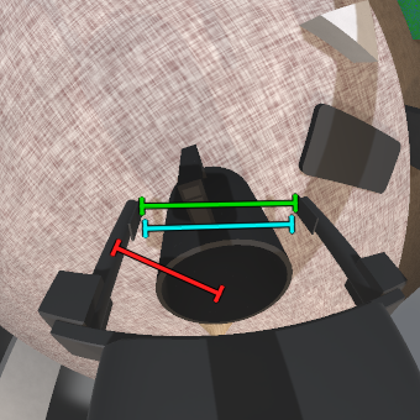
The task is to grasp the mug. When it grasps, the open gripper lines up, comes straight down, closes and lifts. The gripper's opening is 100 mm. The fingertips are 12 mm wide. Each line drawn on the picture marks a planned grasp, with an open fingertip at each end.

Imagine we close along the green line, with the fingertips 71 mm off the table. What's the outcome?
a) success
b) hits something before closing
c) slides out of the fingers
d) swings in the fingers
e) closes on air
a
